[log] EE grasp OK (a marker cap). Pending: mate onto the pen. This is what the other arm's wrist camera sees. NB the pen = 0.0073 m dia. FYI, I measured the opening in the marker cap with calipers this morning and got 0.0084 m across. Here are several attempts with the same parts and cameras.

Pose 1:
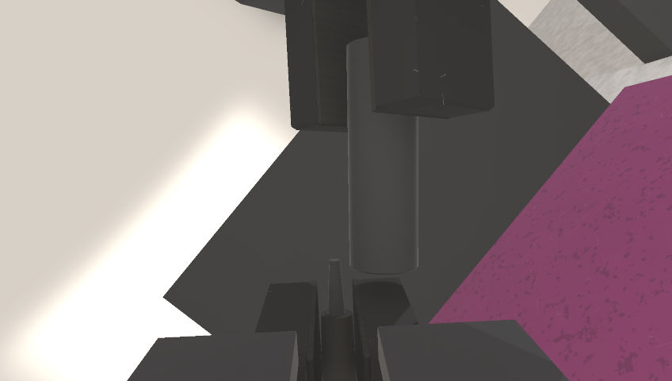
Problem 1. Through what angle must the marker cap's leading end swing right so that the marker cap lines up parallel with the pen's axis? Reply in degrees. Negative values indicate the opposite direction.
+1
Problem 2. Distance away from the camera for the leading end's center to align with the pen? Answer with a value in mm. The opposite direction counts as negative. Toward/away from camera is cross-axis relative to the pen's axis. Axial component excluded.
+9
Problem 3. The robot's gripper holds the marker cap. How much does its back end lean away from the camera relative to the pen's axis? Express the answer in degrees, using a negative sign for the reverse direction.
-2
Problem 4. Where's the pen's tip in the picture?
(334, 259)
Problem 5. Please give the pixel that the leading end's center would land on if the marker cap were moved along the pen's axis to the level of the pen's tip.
(383, 268)
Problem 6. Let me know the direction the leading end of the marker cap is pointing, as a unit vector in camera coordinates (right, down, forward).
[0.02, 1.00, 0.07]
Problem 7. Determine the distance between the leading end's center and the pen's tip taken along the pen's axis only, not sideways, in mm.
0

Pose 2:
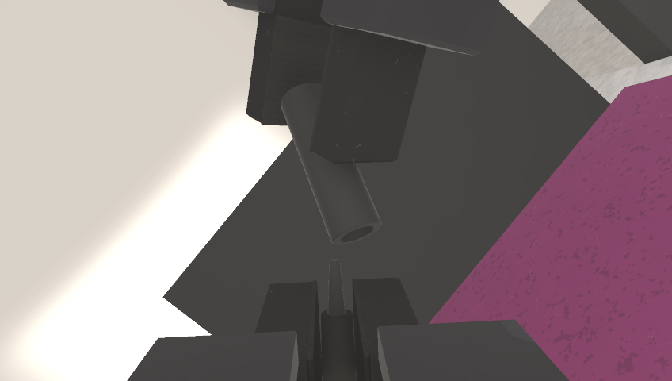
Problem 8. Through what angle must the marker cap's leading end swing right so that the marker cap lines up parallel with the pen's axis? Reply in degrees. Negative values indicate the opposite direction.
-18
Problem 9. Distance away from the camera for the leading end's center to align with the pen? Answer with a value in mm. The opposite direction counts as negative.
-10
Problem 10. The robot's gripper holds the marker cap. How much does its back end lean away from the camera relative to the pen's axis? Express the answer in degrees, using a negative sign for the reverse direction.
+24
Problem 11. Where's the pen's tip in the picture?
(334, 259)
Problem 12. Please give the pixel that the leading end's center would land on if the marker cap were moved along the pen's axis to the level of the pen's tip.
(357, 250)
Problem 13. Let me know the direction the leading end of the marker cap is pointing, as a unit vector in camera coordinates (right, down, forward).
[0.34, 0.87, -0.36]
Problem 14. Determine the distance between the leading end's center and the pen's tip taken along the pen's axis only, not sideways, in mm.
4

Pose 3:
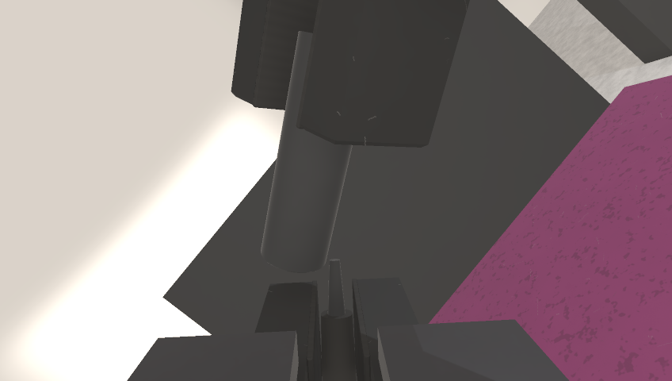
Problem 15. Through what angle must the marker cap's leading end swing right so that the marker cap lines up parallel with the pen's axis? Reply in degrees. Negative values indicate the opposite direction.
+13
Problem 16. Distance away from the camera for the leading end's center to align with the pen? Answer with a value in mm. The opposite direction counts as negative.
+7
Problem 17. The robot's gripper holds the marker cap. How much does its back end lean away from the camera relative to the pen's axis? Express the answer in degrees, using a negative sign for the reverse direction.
-17
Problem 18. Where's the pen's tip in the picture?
(334, 259)
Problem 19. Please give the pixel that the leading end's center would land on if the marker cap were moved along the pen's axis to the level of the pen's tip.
(293, 268)
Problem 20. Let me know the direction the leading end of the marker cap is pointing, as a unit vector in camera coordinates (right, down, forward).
[-0.21, 0.93, 0.31]
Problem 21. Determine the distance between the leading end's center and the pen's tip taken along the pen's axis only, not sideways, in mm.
2

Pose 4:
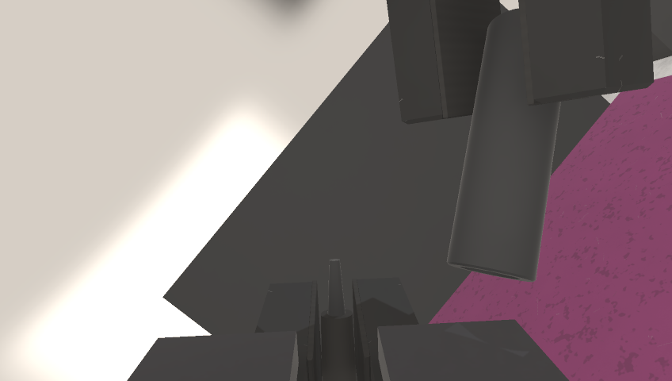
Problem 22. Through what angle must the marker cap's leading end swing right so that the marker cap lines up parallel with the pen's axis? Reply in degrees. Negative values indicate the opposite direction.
+13
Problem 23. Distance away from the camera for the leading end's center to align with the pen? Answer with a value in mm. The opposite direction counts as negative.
+21
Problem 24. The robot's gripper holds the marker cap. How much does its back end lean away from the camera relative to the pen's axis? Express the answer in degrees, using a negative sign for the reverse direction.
+14
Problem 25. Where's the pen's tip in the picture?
(334, 259)
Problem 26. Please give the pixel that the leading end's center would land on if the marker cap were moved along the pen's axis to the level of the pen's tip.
(489, 286)
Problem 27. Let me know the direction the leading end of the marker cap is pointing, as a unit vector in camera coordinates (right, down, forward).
[-0.22, 0.96, -0.16]
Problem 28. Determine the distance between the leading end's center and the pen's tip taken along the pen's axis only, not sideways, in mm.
2

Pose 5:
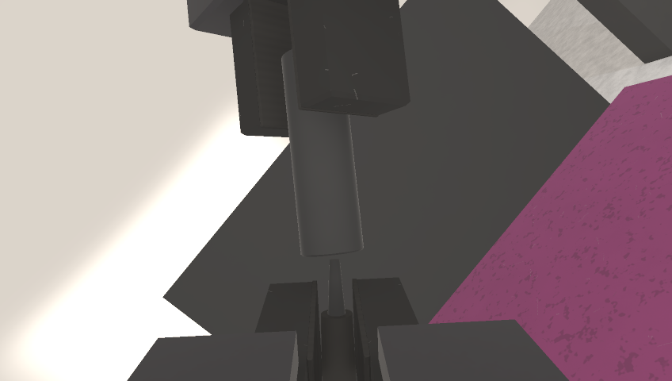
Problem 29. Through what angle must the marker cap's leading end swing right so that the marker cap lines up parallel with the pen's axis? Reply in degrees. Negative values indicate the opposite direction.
-4
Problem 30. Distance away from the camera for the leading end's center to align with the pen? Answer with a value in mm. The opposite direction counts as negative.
+4
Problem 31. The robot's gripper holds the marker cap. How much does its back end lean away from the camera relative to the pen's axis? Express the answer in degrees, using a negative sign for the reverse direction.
+5
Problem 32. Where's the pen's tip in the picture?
(334, 259)
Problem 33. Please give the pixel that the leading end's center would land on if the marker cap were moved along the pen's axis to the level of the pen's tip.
(332, 263)
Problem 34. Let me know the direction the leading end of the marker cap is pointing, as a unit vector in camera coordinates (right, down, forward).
[0.10, 0.99, -0.05]
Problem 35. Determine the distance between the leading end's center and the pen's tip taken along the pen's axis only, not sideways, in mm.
2

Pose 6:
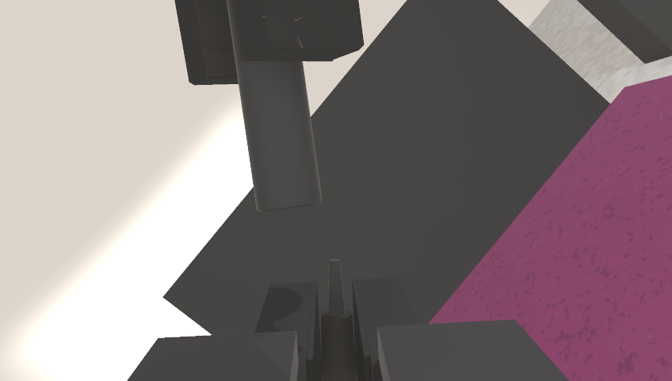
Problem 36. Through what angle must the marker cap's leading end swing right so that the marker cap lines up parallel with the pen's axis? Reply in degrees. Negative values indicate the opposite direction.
-6
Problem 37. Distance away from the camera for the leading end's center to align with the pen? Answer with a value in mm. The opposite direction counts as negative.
+6
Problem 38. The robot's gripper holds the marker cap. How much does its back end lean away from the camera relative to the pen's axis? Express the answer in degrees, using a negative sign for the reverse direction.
+1
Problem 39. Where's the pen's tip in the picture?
(334, 259)
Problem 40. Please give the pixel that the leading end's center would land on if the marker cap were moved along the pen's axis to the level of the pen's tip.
(292, 268)
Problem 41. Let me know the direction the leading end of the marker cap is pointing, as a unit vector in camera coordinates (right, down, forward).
[0.14, 0.99, 0.02]
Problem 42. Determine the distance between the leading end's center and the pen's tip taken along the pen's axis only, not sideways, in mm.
12

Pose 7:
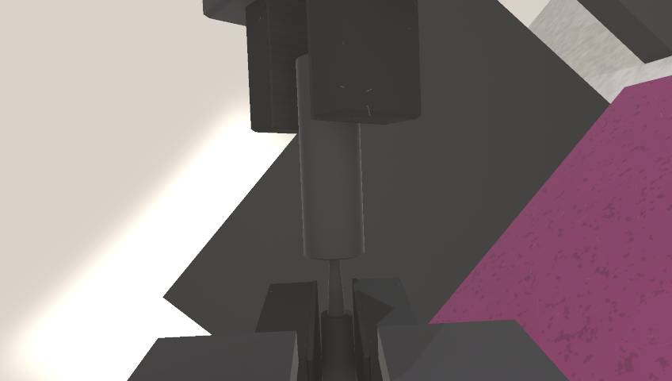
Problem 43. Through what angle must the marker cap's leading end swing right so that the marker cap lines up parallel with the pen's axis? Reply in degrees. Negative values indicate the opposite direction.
0
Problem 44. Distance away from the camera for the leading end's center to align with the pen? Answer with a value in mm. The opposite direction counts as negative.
0
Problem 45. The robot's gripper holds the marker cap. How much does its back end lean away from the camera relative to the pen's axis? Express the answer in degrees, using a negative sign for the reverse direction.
0
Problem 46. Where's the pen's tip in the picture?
(334, 259)
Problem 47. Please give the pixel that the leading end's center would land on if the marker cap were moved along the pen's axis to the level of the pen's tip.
(334, 259)
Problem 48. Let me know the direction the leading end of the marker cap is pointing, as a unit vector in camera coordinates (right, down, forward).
[0.04, 1.00, 0.04]
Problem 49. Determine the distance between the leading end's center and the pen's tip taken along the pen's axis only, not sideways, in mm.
1

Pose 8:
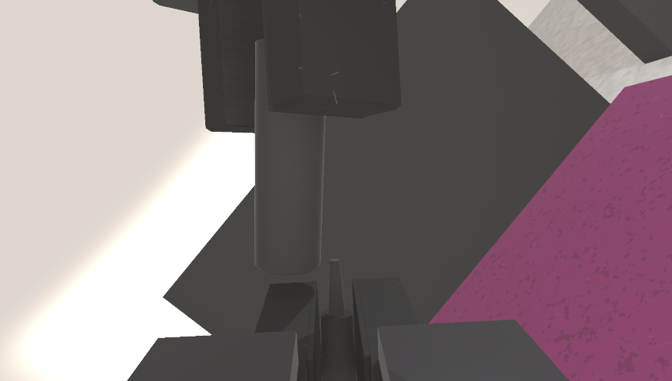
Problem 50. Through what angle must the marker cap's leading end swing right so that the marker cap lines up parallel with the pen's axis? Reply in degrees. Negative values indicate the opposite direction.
+4
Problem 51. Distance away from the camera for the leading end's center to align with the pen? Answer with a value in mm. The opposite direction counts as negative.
+7
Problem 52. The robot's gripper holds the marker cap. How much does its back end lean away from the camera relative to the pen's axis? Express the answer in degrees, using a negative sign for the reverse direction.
-8
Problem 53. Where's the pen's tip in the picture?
(334, 259)
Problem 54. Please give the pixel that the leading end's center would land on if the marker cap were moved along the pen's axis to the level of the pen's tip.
(287, 269)
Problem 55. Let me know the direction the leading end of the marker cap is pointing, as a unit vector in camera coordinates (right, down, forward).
[-0.04, 0.98, 0.18]
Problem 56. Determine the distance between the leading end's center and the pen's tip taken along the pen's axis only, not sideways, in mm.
1
